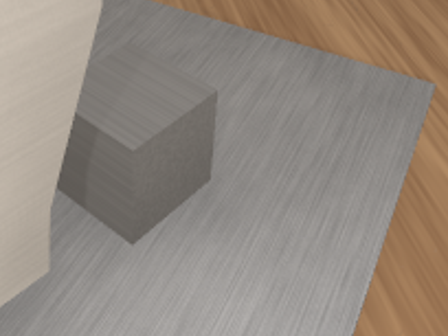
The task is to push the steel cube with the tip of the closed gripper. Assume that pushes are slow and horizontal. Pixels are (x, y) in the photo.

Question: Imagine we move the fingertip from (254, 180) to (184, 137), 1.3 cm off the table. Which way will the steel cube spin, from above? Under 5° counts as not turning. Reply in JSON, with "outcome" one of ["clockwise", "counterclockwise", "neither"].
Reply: {"outcome": "counterclockwise"}
